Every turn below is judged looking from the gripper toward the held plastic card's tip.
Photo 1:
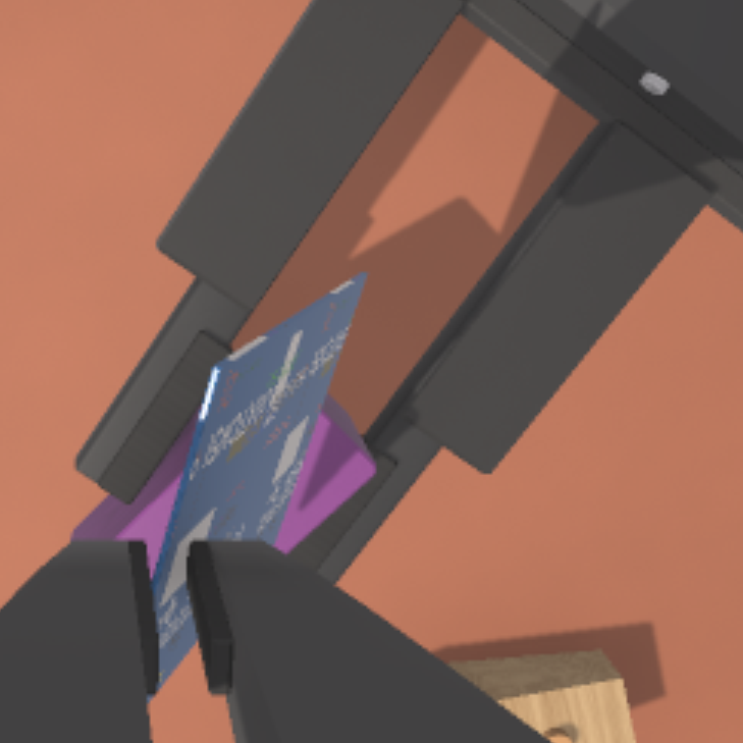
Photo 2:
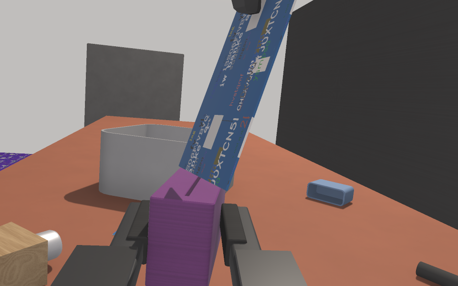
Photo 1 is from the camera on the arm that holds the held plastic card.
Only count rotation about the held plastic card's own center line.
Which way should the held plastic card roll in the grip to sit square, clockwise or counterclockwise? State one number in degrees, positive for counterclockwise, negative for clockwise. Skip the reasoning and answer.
14
